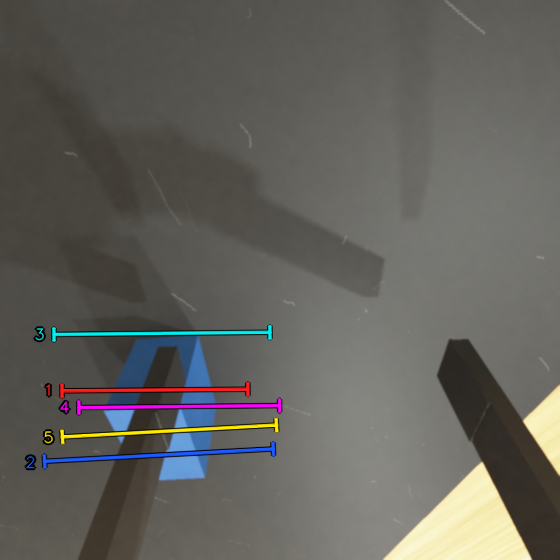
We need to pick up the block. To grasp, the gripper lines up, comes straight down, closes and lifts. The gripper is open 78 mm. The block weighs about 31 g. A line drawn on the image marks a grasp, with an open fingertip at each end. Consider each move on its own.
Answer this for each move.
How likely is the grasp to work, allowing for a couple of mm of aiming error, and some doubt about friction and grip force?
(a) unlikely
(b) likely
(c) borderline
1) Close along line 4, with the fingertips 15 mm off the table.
b
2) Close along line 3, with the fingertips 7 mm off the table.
a
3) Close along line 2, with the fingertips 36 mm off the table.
a
